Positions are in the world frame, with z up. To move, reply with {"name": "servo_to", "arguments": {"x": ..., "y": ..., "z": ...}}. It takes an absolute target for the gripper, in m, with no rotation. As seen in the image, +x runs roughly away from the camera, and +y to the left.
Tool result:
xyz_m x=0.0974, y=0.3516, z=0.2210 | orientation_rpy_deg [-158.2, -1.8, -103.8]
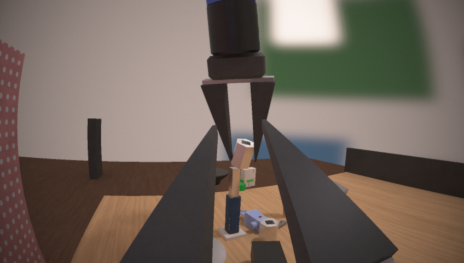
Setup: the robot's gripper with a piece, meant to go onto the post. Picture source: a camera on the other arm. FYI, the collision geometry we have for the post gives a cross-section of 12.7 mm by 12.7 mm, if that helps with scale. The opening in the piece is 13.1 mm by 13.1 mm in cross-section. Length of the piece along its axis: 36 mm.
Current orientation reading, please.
[-158.2, -1.8, -103.8]
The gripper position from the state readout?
x=0.0974, y=0.3516, z=0.2210
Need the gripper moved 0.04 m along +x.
{"name": "servo_to", "arguments": {"x": 0.1374, "y": 0.3516, "z": 0.2210}}
